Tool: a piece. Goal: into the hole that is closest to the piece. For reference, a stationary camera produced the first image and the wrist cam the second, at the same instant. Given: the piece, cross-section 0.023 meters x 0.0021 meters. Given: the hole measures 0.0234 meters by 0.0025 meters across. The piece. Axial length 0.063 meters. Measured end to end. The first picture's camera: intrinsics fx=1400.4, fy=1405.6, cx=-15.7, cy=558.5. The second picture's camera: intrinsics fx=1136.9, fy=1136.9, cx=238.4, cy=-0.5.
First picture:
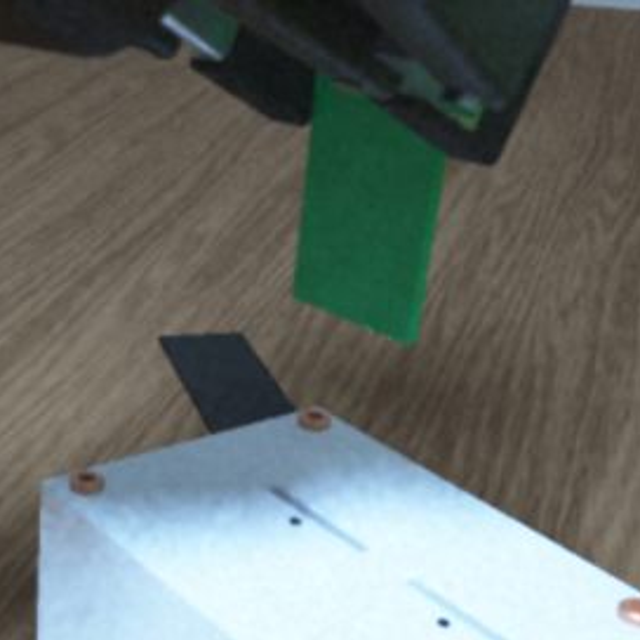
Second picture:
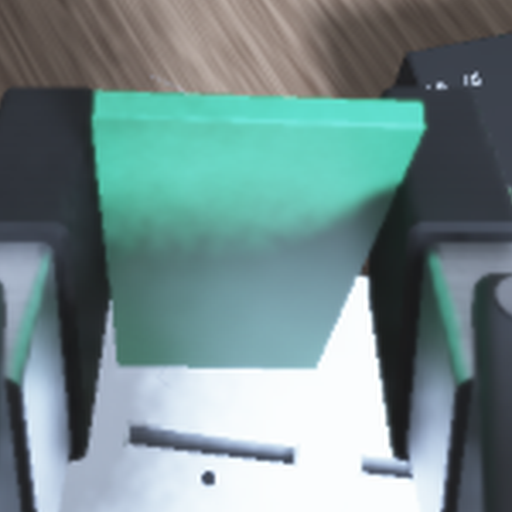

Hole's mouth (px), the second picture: (212, 444)
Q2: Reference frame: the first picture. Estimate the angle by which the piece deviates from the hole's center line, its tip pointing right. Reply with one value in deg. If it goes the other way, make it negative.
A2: 0
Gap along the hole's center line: 33 mm
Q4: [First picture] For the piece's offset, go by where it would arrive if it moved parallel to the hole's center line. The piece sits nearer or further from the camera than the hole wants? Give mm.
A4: Further, 2 mm.
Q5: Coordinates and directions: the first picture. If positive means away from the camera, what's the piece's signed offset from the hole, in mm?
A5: +2 mm
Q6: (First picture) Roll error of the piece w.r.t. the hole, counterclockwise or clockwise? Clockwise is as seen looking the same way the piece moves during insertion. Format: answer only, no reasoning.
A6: Counterclockwise
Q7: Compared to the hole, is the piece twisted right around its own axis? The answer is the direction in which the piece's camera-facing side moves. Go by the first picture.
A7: Yes
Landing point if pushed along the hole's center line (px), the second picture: (206, 426)
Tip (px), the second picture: (217, 359)
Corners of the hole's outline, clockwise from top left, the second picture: (130, 424), (296, 445), (295, 463), (127, 443)
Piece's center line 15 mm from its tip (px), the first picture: (365, 221)
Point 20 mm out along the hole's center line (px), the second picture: (219, 407)
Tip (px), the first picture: (351, 319)
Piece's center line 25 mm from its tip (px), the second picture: (229, 289)
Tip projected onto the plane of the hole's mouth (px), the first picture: (323, 509)
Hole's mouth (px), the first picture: (317, 515)
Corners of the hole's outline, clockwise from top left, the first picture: (265, 486), (277, 483), (373, 547), (361, 551)
